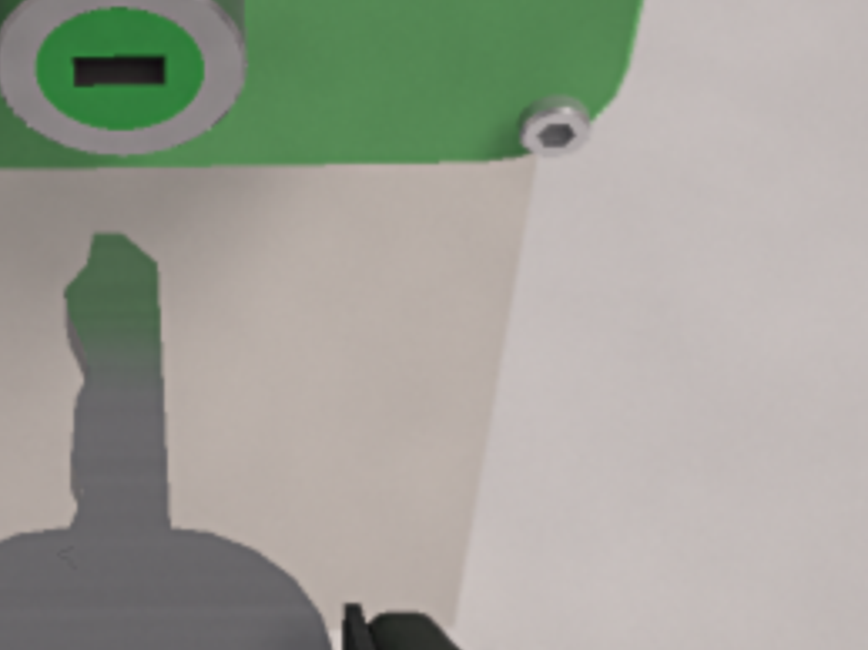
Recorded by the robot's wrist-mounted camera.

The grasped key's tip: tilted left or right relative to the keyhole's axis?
Left
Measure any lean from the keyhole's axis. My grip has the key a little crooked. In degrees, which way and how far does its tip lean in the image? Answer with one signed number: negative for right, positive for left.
2°
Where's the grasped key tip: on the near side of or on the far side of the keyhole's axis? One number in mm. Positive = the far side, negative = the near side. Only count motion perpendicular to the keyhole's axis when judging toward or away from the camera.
0
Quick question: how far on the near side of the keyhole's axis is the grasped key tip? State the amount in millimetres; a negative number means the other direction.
0
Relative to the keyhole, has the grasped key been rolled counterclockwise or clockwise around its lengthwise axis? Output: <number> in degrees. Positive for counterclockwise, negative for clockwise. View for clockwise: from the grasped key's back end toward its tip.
-2
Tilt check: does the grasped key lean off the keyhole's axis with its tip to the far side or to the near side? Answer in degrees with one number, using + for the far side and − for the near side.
7
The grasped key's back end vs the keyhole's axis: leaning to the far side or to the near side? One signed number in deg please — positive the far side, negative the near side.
-7
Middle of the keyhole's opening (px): [119, 70]
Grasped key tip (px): [107, 248]
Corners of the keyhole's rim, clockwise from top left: [72, 56], [165, 54], [166, 84], [74, 86]
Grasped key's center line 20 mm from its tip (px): [111, 474]
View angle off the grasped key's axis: 42 deg
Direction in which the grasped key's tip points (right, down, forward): [-0.03, -0.61, 0.79]
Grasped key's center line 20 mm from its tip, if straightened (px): [101, 501]
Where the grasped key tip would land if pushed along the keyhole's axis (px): [112, 72]
